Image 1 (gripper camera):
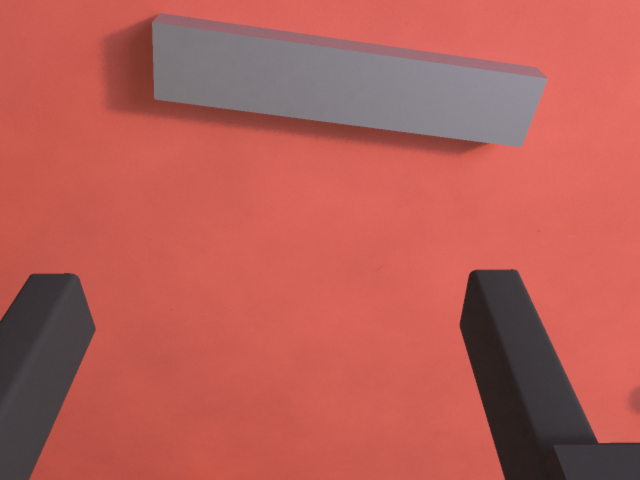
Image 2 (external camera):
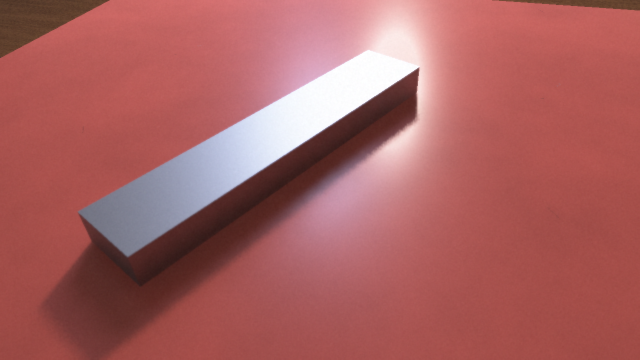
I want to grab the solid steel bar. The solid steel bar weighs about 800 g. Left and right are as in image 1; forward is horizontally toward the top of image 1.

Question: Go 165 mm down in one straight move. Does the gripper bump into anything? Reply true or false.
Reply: true
